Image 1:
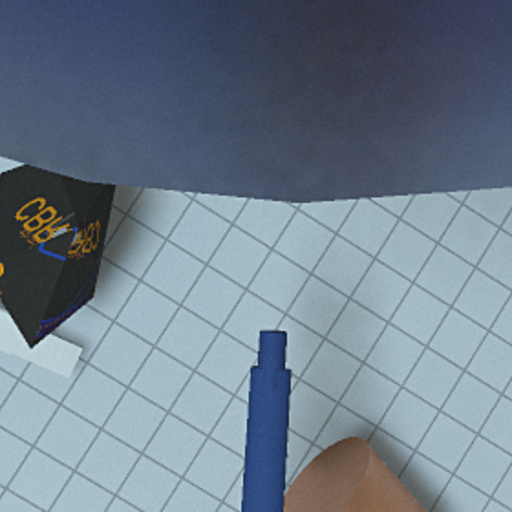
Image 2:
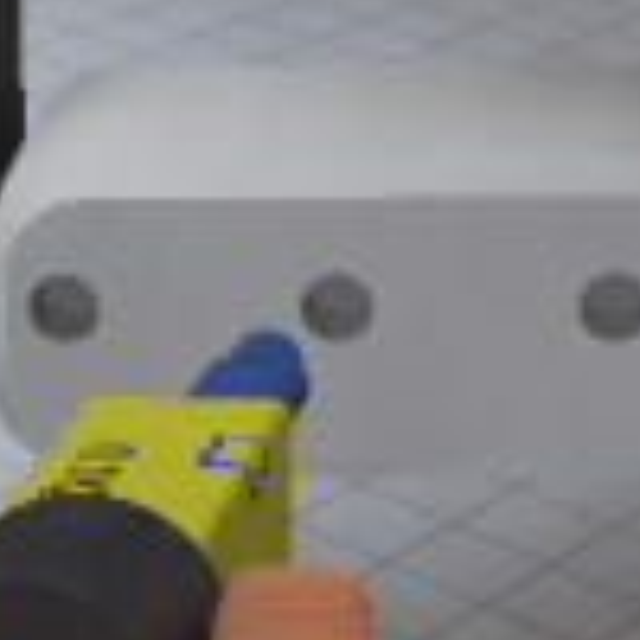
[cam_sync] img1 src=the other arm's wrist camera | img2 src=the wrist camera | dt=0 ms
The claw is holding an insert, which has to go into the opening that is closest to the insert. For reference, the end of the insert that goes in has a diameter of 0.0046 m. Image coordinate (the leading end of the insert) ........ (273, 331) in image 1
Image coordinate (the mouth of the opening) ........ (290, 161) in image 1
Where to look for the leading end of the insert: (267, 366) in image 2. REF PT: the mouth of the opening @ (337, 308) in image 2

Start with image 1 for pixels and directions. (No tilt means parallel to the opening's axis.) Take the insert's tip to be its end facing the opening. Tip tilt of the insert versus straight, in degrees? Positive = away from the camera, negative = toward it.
+9°
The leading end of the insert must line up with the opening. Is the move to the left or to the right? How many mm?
2.6 mm right
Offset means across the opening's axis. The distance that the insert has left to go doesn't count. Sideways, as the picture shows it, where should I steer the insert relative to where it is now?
Further right
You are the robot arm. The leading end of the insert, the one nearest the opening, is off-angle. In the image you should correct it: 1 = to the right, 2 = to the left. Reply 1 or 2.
2
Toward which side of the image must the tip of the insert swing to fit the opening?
Left
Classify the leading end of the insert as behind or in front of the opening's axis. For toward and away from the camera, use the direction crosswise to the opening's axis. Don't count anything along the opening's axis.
in front
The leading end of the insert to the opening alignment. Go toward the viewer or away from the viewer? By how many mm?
5.8 mm away
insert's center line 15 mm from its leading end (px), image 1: (267, 429)
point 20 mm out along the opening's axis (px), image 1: (289, 278)
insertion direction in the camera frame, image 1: [0.01, -1.00, 0.09]
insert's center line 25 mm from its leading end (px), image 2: (206, 457)
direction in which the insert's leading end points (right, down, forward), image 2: [0.17, -0.18, 0.97]
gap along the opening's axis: 27.4 mm
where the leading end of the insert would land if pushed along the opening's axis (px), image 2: (298, 226)
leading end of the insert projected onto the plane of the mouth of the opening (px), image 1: (275, 163)
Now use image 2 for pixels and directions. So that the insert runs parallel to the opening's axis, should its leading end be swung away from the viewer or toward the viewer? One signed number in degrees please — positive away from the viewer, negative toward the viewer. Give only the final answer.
-8
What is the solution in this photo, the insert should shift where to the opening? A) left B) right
B
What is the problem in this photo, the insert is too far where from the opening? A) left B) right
A
